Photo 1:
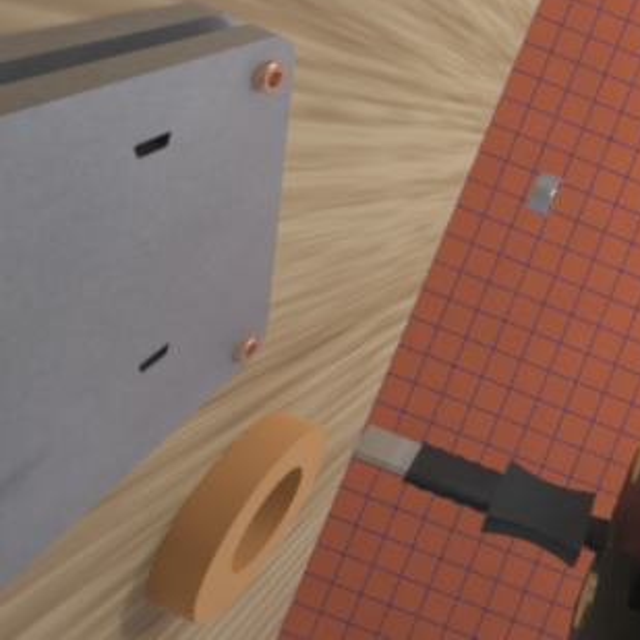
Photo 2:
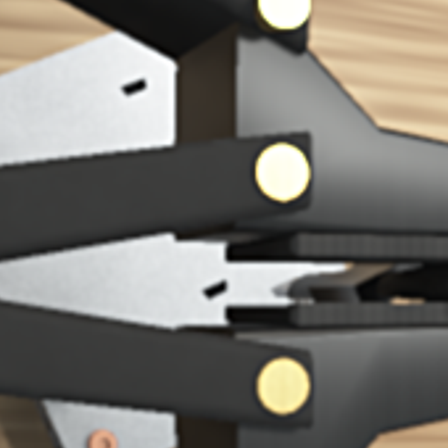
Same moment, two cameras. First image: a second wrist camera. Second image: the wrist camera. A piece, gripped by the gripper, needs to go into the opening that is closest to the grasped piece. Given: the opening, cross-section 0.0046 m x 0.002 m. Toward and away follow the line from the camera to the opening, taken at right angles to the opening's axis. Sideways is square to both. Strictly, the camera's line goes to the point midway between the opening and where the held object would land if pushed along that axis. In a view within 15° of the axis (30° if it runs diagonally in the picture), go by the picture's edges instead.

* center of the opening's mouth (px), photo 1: (154, 358)
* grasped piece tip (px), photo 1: (360, 440)
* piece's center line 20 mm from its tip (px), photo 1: (496, 494)
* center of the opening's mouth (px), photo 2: (215, 290)
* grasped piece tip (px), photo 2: (284, 288)
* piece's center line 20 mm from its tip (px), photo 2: (344, 285)
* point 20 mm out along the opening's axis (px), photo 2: (259, 288)
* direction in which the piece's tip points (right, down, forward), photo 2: [-0.51, -0.01, 0.86]
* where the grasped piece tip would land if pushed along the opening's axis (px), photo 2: (216, 290)
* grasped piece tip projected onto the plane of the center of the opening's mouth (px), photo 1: (154, 359)
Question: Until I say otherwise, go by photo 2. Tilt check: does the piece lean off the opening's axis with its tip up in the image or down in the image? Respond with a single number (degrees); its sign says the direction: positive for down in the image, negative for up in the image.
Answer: -0.1
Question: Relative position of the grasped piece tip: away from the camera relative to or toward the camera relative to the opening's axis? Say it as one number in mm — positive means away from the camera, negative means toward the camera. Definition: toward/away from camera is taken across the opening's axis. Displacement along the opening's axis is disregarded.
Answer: 0
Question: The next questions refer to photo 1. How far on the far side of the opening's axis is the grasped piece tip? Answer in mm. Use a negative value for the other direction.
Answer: 0
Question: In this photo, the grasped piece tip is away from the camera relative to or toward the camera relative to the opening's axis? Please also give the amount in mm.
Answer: 0 mm
